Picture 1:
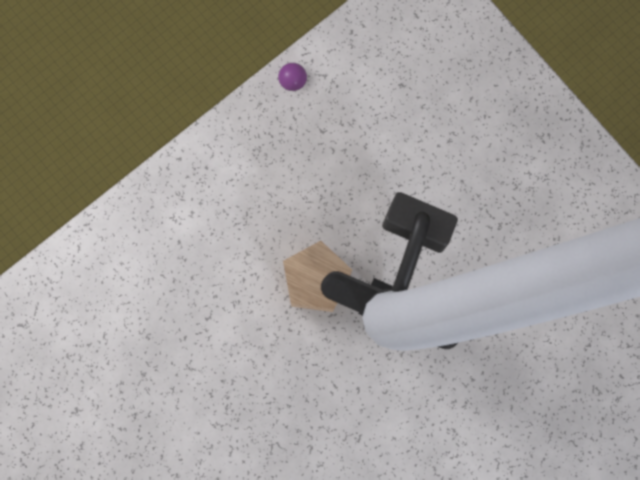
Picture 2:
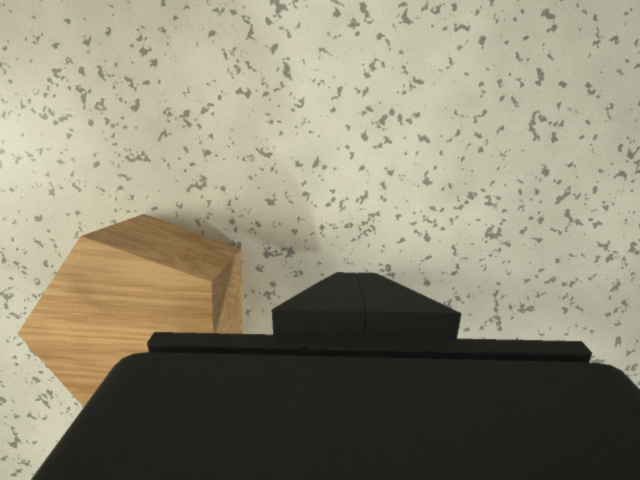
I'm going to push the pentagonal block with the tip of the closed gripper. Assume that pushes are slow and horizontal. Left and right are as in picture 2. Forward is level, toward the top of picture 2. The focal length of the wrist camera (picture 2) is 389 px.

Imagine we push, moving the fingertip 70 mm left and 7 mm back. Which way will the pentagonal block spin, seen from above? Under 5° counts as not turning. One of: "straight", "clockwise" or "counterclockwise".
straight

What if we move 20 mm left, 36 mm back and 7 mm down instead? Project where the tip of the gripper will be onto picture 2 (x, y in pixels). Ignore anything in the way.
(308, 360)

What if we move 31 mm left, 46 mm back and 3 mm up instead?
(280, 392)

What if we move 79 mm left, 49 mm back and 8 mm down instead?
(179, 382)

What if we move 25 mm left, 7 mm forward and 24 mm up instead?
(287, 294)

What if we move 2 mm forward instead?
(355, 284)

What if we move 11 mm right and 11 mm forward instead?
(384, 264)
